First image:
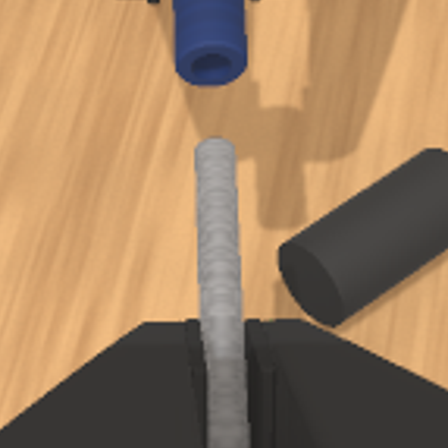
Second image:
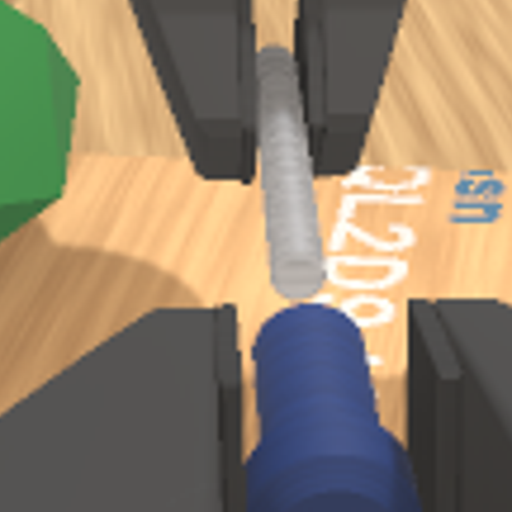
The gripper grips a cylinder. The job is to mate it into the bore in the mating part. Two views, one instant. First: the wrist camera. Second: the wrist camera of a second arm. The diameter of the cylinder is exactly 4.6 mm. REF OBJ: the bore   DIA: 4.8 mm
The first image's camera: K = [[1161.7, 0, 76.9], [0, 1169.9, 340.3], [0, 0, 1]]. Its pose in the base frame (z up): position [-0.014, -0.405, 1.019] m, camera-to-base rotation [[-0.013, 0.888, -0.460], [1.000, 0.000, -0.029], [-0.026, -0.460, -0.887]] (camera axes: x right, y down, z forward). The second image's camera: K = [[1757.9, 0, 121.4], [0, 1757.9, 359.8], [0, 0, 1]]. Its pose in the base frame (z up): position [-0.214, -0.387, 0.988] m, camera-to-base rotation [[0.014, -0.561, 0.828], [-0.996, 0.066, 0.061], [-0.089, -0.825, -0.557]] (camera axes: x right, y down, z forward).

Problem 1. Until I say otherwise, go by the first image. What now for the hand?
It's lined up and straight, so guide it straight in.
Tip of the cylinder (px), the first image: (214,146)
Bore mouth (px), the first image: (211,67)
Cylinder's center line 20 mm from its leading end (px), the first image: (220,306)
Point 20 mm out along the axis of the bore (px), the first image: (218,217)
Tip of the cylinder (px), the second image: (298,279)
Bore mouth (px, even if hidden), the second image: (308,349)
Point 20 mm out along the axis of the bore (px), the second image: (290,228)
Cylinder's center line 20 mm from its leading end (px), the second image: (285,167)
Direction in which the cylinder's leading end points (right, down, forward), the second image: [-0.02, 0.54, -0.84]
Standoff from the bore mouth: 11 mm
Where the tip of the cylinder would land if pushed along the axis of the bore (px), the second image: (308,349)
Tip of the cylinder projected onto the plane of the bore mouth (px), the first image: (211,66)
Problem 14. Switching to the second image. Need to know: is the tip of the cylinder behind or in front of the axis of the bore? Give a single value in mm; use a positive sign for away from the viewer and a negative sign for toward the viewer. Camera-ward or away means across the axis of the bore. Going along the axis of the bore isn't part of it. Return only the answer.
0
